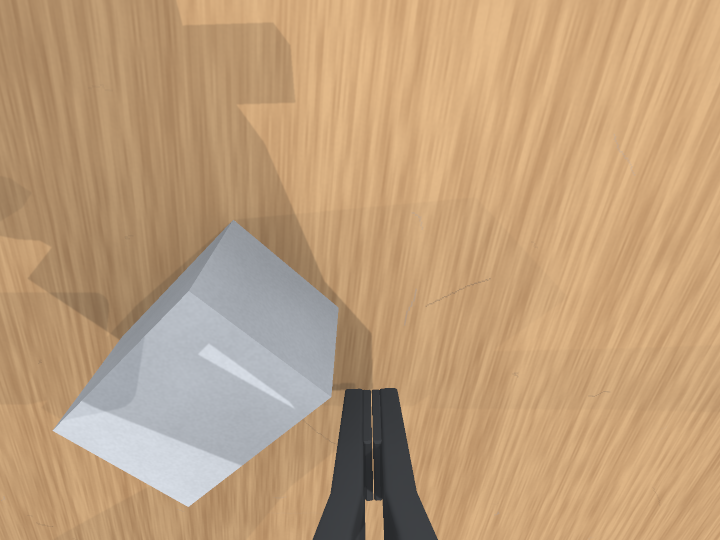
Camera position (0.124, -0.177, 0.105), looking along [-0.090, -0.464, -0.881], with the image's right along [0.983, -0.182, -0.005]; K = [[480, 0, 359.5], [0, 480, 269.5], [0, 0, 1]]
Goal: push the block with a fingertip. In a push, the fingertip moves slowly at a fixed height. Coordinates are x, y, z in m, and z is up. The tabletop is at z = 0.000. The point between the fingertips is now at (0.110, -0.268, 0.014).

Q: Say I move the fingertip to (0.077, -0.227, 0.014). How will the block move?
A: It slides, and turns counterclockwise by about 60° (seen from above).
